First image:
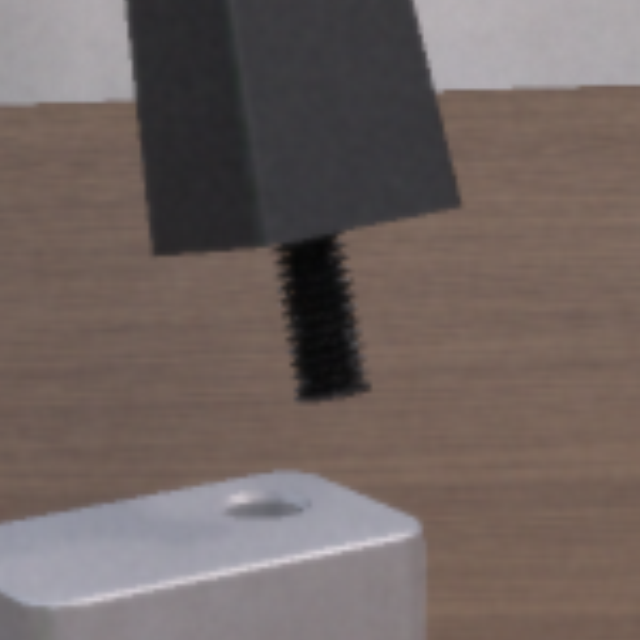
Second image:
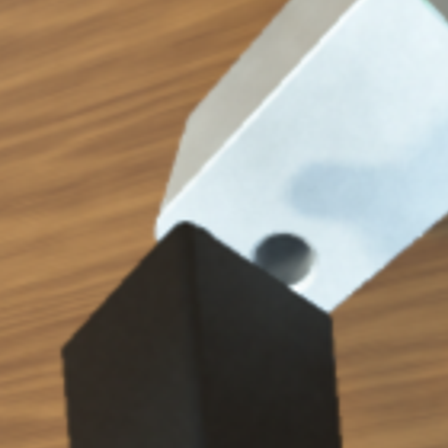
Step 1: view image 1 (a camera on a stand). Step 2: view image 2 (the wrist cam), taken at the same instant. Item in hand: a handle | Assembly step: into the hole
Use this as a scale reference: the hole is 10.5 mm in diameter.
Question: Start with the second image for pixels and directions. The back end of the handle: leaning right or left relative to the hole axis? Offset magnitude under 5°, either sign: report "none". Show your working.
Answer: Leading end at (187, 249)
30 mm back along its center line: (198, 382)
If it were straight, that would be at (157, 363)
The difference has a component of 42.7 px right
At about 7.07 px/mm, that's 42.7 / 7.07 = 6.0 mm
Its back end leans asin(6.0 / 30) = 12° that way, so its leading end points left
Answer: right

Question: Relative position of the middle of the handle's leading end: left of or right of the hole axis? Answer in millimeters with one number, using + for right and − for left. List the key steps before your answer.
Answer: Leading end at (187, 249), hole at (282, 264)
Gap along the axis ≈ 18.7 mm
Pushed straight in, it lands at (202, 190)
Its miss has a component of 93.2 px left
Scale that way ≈ 5.8 px/mm
Offset = 93.2 / 5.8 = 16.1 mm
Answer: -16.1

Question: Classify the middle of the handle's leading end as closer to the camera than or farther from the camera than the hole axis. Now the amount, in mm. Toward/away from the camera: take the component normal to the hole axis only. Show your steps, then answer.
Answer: The second image: leading end at (187, 249), hole at (282, 264)
The first image: leading end at (333, 396), hole at (262, 505)
Let g be the gap along the axis, d the offset away from the second image's camera, and s the offset to the right in the second image
s ≈ -16.1 mm
In the second image it looks -0.7 mm out along the axis: 0.52 g + 0.85 d + 0.07 s = -0.7
In the first image it looks 13.1 mm out along the axis: 0.96 g + 0.25 d + 0.13 s = 13.1
Solving: g = 18.7 mm, d = -10.9 mm
Answer: closer, 10.9 mm

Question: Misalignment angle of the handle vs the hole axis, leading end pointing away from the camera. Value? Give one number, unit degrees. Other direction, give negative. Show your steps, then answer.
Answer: Leading end at (187, 249)
30 mm back along its center line: (198, 382)
If it were straight, that would be at (157, 363)
The difference has a component of 14.9 px farther from the camera
At about 5.79 px/mm, that's 14.9 / 5.79 = 2.6 mm
Its back end leans asin(2.6 / 30) = 5° that way, so its leading end points closer to the camera
Answer: -5

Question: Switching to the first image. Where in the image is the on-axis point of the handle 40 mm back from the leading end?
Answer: (278, 75)

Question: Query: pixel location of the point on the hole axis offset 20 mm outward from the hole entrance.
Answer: (257, 354)

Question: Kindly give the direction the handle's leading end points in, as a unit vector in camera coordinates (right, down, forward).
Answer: [0.17, 0.98, 0.11]

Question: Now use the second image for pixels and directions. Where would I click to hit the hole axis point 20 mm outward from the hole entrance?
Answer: (272, 330)

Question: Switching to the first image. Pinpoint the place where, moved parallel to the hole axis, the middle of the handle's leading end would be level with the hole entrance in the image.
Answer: (337, 541)

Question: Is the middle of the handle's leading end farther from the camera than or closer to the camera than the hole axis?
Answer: closer

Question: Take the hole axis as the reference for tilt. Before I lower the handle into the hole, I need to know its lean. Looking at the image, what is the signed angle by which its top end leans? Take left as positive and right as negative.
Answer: 8°

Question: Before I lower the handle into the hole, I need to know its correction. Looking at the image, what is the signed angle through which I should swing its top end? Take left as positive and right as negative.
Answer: -8°
